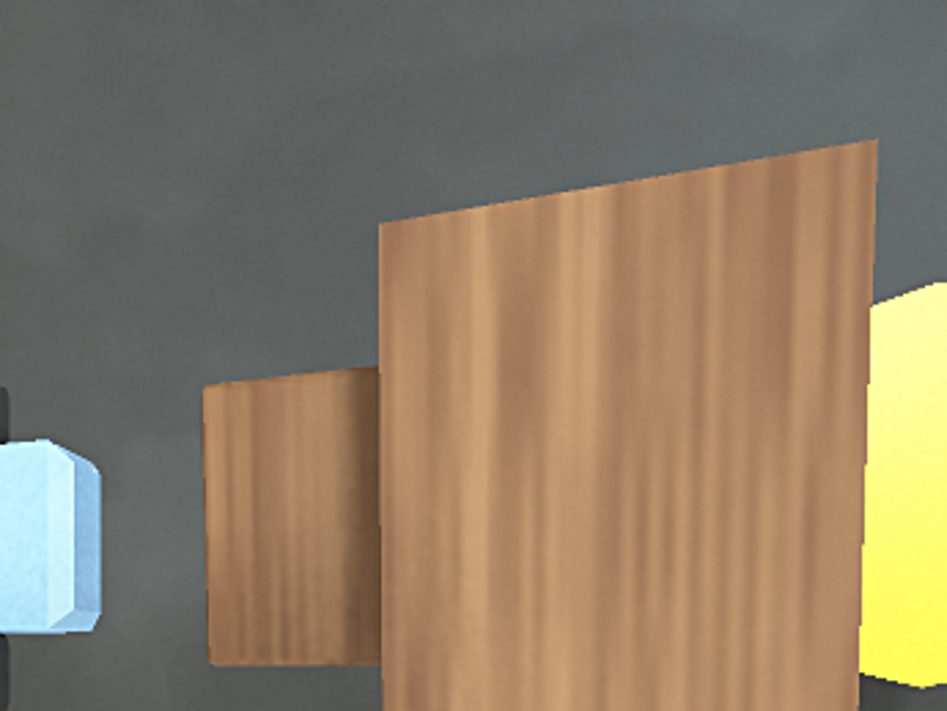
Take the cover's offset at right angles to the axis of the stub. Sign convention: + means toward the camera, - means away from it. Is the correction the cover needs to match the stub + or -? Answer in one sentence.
The correction is +.
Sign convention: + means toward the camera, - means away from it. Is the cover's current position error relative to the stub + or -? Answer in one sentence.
The error is -.
